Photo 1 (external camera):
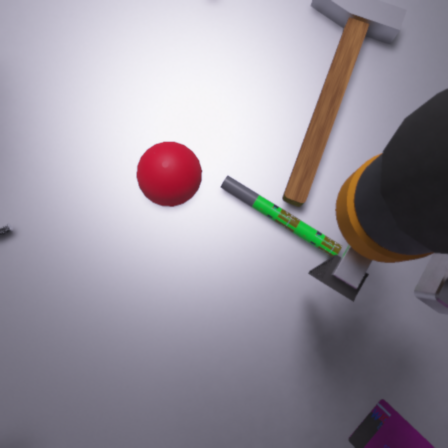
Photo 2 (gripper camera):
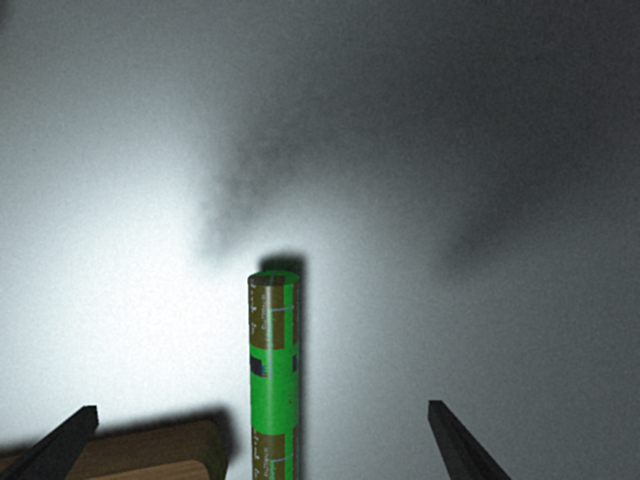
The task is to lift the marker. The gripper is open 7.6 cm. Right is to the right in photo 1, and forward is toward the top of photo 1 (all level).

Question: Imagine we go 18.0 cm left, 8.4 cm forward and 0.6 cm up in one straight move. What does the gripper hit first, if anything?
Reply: Nothing
